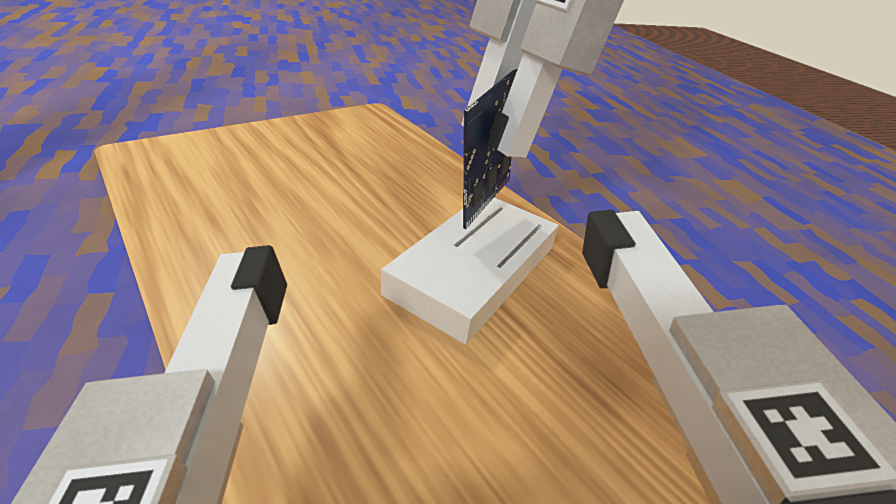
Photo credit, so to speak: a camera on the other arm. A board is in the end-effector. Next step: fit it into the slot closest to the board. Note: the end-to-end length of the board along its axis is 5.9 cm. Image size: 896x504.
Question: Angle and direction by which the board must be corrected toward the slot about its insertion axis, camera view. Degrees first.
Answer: 3° clockwise

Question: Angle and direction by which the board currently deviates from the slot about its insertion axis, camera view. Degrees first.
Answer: 3° counterclockwise

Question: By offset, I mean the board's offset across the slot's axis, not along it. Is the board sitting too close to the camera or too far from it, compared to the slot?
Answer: Too far

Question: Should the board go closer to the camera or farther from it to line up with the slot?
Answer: Closer

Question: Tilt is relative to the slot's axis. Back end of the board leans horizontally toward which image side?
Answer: Left

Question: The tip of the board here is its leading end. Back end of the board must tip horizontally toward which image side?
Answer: Right

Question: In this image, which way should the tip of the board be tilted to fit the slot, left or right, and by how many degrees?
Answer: Left, 6 degrees

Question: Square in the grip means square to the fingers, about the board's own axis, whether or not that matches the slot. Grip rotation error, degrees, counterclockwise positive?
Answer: +26°

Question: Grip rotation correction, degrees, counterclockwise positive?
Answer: -26°

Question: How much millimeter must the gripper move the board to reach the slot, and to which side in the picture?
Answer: 1.6 mm to the left

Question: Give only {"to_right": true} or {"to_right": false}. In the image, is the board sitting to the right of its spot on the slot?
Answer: {"to_right": true}

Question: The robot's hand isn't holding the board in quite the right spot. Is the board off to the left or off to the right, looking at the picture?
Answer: It's off to the right.

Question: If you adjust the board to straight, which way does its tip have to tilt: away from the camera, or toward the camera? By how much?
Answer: Toward the camera, 7 degrees

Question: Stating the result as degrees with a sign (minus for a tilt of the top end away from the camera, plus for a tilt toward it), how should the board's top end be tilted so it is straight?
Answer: -7°
